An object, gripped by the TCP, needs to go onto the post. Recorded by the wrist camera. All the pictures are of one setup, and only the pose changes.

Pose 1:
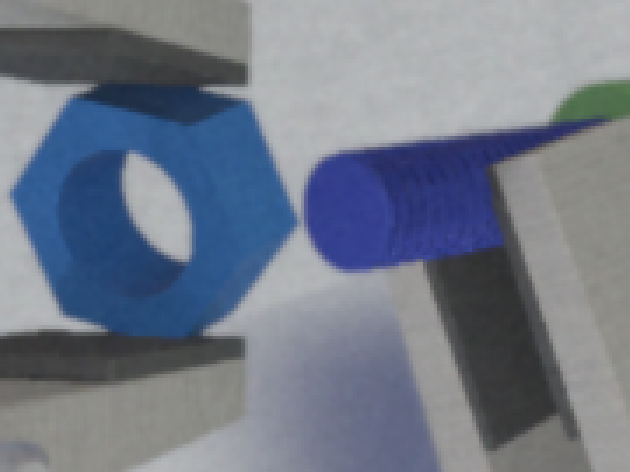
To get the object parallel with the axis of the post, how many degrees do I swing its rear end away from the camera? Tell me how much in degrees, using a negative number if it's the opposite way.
17
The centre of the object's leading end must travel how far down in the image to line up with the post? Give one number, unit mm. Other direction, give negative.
4
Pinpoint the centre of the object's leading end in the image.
[187, 193]
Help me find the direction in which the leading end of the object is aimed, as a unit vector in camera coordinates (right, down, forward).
[0.37, -0.34, 0.87]

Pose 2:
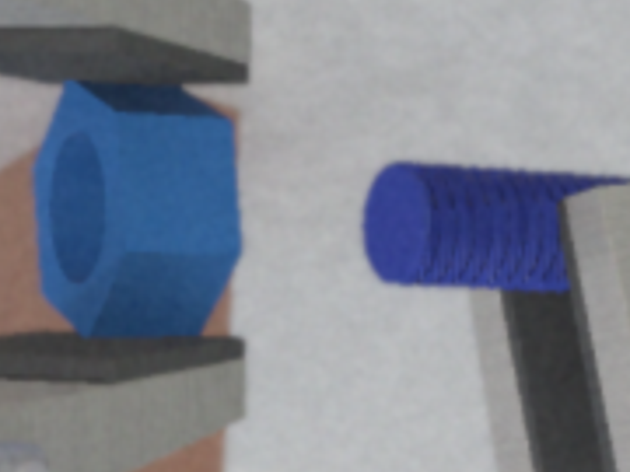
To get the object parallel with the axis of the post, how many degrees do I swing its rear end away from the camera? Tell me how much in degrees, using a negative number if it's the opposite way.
0
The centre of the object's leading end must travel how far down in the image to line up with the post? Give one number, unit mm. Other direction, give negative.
0
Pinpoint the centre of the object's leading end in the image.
[191, 210]
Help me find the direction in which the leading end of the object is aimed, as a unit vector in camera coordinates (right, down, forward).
[0.83, -0.02, 0.55]

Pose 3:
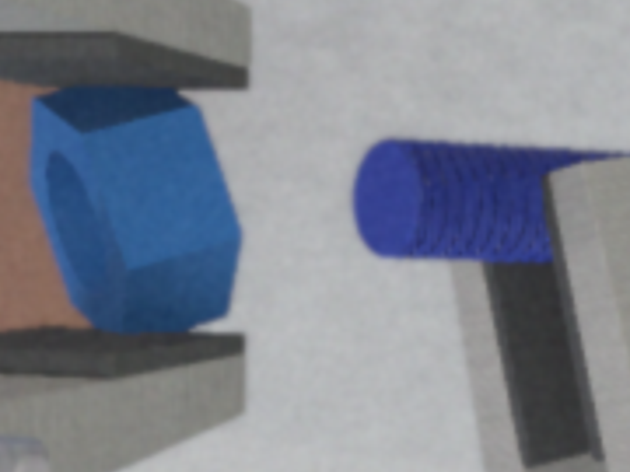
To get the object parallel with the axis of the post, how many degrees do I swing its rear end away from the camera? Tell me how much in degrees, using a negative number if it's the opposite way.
-7
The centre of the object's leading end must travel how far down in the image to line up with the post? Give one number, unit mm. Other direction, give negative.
0
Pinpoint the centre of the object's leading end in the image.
[189, 192]
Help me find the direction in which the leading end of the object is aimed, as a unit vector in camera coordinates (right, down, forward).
[0.85, -0.30, 0.44]

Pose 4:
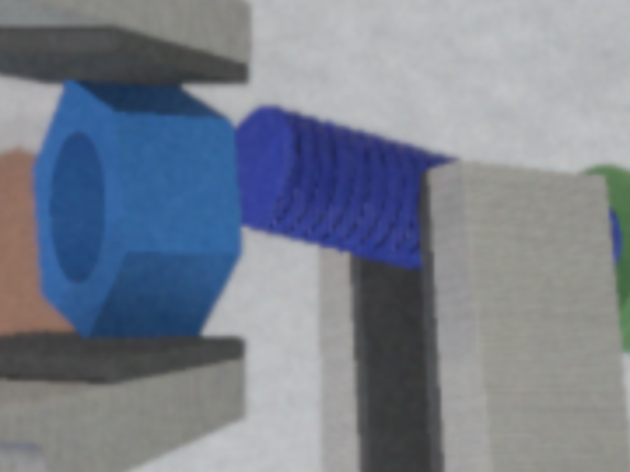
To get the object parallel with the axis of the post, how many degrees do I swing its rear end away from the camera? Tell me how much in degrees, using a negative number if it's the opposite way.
-3
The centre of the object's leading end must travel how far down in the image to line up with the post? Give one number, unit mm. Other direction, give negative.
-5
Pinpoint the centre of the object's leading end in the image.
[191, 210]
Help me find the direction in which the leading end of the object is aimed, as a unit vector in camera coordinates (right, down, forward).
[0.83, -0.02, 0.55]

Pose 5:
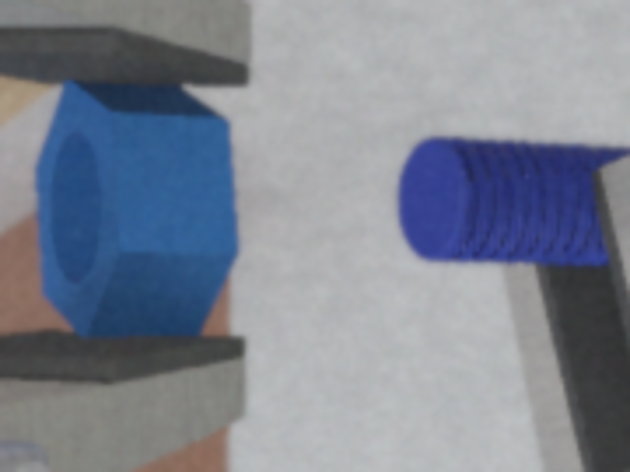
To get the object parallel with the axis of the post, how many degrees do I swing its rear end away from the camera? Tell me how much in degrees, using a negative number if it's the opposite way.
-2
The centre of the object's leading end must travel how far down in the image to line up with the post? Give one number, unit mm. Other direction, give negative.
-2
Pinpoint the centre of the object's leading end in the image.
[190, 211]
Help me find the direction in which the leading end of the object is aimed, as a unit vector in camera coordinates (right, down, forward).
[0.85, -0.02, 0.53]
